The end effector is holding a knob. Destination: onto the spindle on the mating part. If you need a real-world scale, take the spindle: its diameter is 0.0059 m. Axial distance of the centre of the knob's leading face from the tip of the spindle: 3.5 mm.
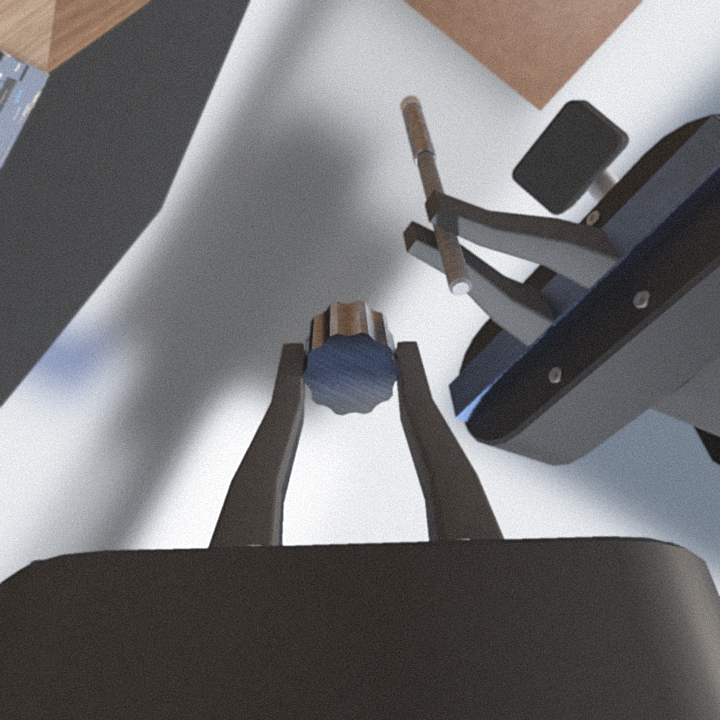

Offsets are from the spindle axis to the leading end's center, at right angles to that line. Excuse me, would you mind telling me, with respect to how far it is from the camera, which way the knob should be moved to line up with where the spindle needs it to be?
Nearer the camera

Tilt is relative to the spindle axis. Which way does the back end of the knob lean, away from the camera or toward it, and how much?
Toward the camera, 18 degrees.

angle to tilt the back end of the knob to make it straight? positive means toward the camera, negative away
-18°
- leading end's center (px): (349, 340)
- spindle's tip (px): (460, 289)
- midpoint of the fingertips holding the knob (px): (350, 354)
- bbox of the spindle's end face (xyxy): [452, 282, 469, 295]
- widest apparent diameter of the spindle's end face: 17 px
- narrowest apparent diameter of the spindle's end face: 12 px
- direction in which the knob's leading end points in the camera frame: [-0.04, -0.47, 0.88]
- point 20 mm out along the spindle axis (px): (476, 344)
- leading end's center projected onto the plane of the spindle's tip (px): (349, 331)
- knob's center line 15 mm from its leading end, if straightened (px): (352, 383)
